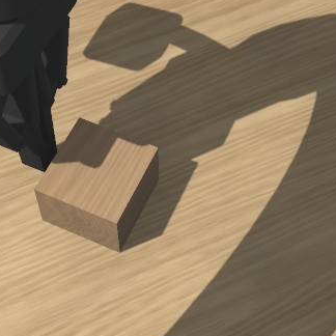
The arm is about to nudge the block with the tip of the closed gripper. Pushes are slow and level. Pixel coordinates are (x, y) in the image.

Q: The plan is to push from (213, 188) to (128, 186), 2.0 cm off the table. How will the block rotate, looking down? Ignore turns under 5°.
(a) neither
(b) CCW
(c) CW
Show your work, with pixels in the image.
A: In the image, it goes mostly left.
The center of mass is at (99, 184).
The push's line passes through the center of mass.
Pushing left, through the center of mass, slides it with almost no turn.
Answer: a
